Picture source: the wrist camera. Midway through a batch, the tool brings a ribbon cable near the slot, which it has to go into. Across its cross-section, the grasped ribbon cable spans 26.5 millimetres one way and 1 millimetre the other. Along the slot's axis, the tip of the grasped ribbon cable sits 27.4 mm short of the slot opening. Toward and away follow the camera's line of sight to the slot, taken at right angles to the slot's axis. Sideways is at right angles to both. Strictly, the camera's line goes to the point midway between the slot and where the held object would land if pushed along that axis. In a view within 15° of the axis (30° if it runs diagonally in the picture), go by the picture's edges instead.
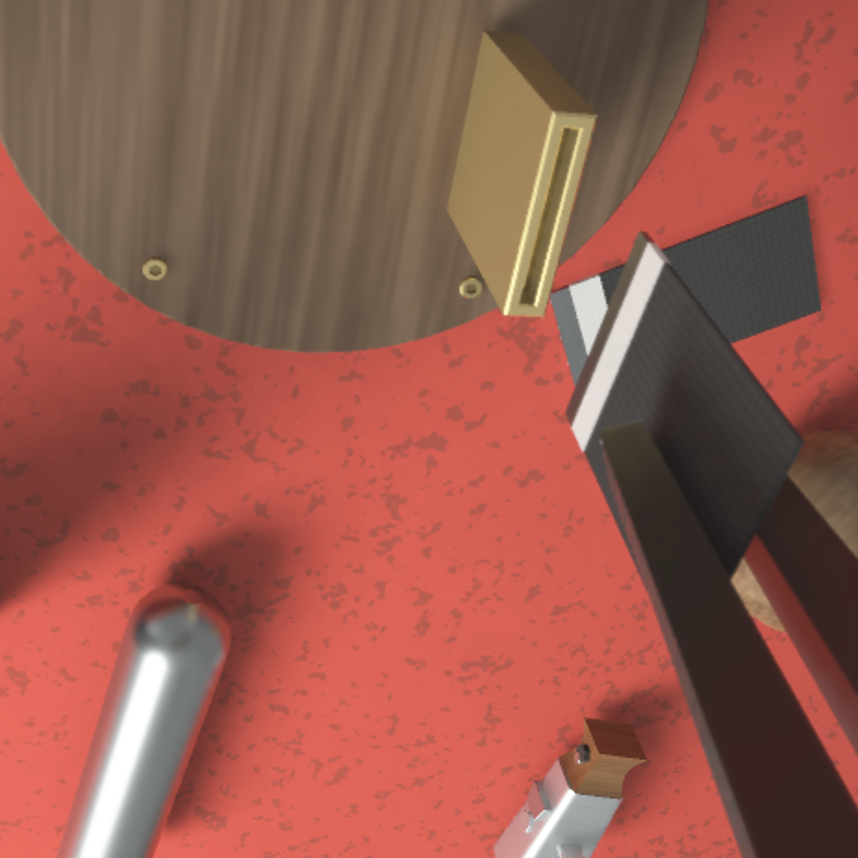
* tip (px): [604, 326]
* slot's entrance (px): [549, 220]
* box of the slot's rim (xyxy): [520, 128, 580, 305]
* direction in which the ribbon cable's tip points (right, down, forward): [-0.03, -0.51, 0.86]
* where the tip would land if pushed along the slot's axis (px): [544, 236]
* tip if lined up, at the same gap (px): [610, 309]

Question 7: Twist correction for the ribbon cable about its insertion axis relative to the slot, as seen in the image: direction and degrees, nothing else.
counterclockwise 7°

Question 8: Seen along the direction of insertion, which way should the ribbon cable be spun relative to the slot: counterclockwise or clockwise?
It should be spun counterclockwise.

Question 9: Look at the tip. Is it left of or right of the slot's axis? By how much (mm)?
2 mm left

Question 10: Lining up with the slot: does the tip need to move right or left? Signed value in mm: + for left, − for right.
-2

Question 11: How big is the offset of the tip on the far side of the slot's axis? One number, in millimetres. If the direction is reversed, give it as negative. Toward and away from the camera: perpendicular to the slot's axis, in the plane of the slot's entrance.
2

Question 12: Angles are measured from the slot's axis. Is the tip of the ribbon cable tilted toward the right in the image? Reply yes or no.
yes

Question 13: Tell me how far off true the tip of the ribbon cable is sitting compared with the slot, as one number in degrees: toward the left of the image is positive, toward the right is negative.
-2°

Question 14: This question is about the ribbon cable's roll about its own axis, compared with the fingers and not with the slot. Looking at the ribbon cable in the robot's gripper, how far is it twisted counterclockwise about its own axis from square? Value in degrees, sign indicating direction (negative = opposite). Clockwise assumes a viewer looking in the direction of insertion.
-31

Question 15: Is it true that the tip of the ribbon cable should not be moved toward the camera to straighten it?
No

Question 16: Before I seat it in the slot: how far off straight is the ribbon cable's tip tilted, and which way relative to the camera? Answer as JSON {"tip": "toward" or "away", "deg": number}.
{"tip": "away", "deg": 6}
